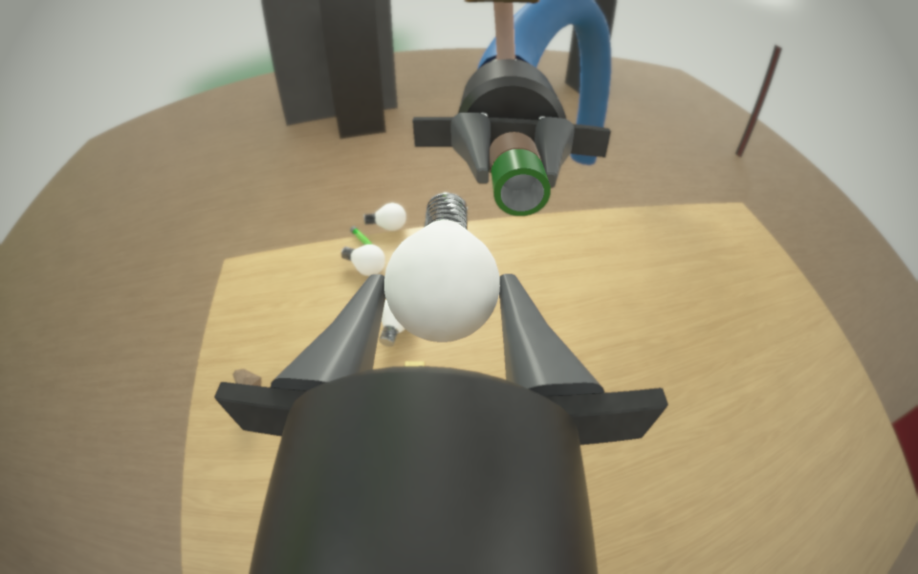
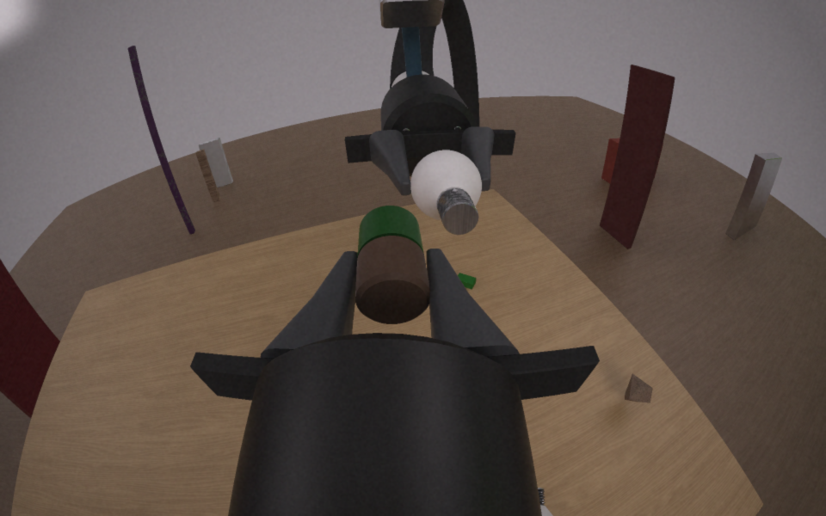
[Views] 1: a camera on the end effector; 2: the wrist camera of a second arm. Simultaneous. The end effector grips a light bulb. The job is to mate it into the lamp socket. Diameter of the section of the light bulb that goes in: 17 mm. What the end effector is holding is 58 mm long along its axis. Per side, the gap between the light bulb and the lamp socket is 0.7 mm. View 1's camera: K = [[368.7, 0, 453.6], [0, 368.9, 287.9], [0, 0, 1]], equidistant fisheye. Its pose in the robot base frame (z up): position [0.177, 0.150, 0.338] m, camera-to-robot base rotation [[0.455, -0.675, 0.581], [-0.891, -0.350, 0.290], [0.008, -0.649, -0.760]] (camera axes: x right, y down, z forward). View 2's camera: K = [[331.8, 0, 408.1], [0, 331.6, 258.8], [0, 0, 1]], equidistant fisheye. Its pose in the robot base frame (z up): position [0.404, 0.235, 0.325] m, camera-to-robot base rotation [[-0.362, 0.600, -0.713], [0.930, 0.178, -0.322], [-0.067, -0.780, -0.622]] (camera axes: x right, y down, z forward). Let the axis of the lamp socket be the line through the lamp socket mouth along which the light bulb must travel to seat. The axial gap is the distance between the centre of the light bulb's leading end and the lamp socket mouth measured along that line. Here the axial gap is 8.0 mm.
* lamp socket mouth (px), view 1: x=522, y=193
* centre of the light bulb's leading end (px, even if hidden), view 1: x=447, y=207
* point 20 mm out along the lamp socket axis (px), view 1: x=528, y=221
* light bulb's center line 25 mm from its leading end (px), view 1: x=444, y=253
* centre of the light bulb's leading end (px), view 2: x=460, y=219
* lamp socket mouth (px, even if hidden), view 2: x=389, y=231
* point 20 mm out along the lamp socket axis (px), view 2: x=387, y=205
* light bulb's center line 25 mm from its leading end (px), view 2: x=450, y=196
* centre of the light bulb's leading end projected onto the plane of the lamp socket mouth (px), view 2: x=464, y=230
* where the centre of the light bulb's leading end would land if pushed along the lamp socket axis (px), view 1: x=447, y=197
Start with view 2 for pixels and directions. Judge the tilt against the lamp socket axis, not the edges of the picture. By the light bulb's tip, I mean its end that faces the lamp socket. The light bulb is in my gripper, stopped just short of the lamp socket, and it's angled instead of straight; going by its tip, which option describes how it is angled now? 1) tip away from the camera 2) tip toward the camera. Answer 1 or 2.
2
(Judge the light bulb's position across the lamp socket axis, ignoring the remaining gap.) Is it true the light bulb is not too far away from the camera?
No
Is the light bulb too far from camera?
Yes
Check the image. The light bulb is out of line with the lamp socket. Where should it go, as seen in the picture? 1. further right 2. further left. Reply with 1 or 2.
2
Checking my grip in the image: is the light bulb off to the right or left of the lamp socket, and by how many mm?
Right, 31 mm
